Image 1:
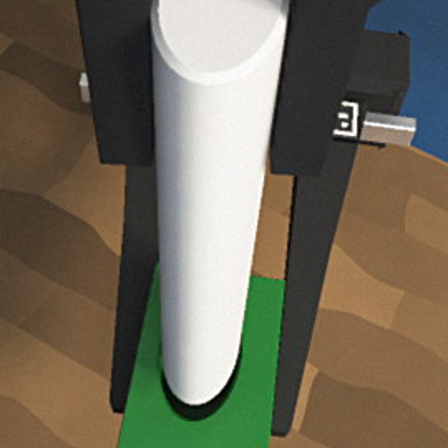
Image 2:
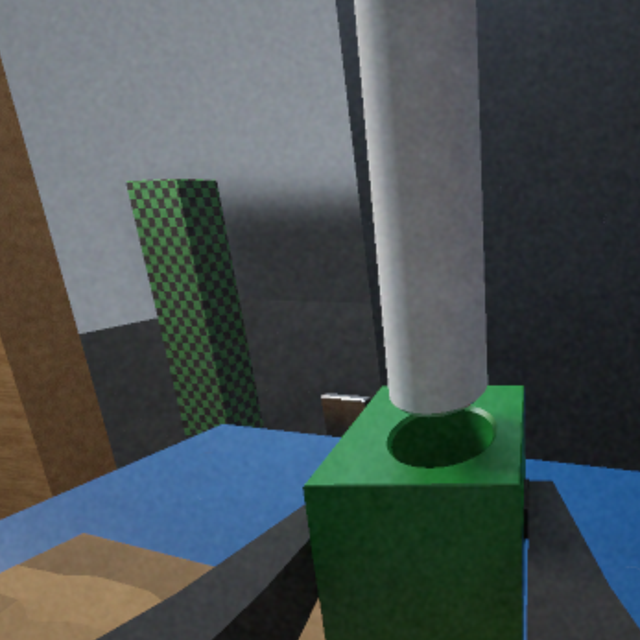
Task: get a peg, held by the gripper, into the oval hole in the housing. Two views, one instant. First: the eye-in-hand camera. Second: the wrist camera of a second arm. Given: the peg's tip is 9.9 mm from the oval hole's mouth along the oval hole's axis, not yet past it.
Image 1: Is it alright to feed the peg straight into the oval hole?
No. Move the peg 0.6 mm away from the viewer. Then push it straight in.
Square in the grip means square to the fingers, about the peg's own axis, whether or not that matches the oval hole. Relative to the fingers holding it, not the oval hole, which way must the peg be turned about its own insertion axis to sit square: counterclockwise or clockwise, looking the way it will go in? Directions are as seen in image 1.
Counterclockwise
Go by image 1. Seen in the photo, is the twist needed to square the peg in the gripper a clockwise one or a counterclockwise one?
It's a counterclockwise twist.
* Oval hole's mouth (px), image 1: (199, 352)
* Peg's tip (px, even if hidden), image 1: (201, 341)
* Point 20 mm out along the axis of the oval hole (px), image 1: (201, 324)
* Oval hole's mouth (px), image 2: (443, 432)
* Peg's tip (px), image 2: (440, 391)
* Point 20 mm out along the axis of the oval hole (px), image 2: (438, 348)
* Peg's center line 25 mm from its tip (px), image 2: (433, 281)
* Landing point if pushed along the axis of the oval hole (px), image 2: (442, 431)
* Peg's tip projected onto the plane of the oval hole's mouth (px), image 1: (200, 354)
